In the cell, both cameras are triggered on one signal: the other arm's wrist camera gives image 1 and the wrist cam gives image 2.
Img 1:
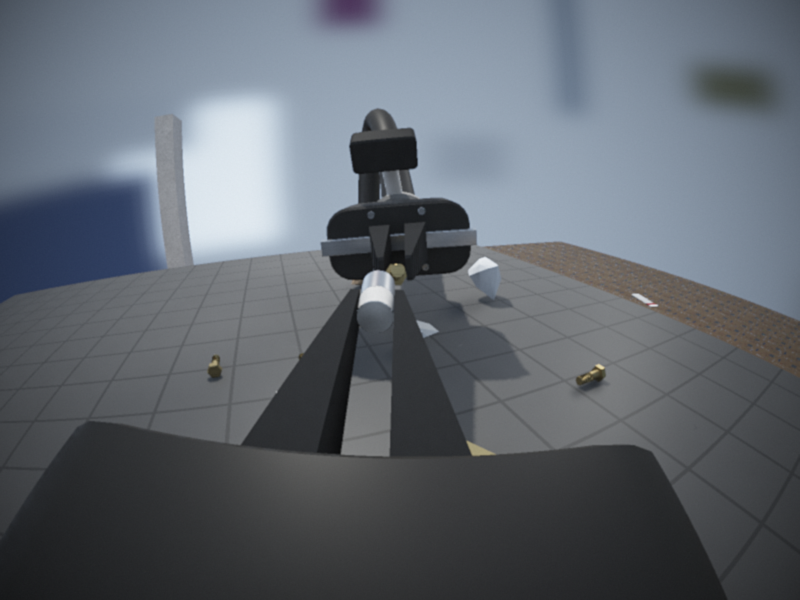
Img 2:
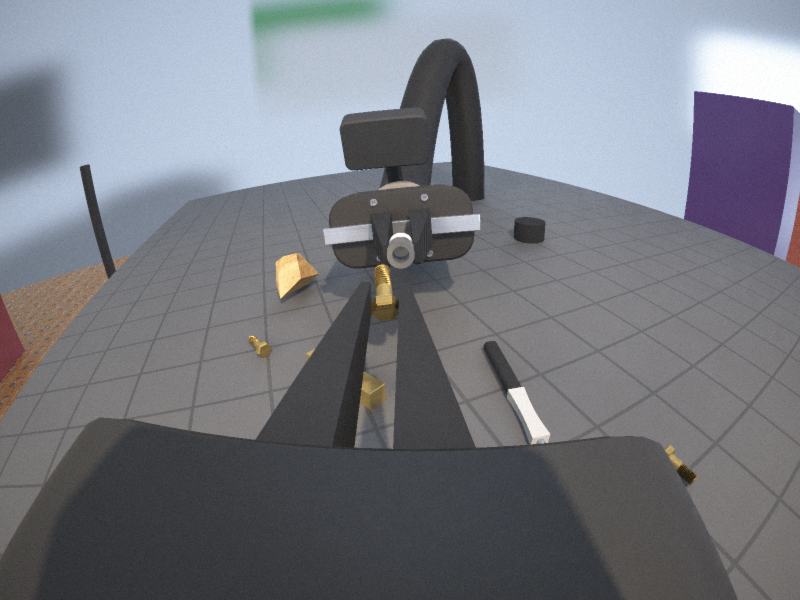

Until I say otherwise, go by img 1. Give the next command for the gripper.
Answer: Tilt the grasped fastener's back end 29° closer to the camera, pivoting on its tip. Move the grasped fastener 7 mm left and 1 mm closer to the camera. Then push it straight in.
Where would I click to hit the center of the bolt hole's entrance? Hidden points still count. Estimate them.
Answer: [378, 285]
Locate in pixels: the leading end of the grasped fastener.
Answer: [398, 270]
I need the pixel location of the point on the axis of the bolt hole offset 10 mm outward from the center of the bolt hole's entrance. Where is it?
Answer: [380, 274]
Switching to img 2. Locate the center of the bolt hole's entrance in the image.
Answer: [400, 255]
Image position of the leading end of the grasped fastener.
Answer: [382, 269]
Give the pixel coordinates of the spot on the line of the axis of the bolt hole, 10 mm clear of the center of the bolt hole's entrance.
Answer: [400, 260]
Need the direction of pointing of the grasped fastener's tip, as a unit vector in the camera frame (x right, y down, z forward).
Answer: [-0.09, -0.73, 0.68]
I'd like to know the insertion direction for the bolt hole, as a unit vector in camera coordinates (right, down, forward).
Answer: [0.02, -0.32, 0.95]
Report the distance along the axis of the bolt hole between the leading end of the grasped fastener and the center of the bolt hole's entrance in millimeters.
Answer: 18 mm
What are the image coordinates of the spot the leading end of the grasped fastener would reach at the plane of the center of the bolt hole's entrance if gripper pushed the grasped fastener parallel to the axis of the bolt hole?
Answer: [384, 259]
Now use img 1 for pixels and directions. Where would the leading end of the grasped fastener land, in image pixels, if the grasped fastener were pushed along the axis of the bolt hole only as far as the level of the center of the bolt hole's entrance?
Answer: [397, 288]
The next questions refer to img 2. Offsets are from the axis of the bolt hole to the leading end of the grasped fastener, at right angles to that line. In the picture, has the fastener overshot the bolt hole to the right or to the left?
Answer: It has overshot to the left.
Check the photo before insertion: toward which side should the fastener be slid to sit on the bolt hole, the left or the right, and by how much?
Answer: The right, 7 mm
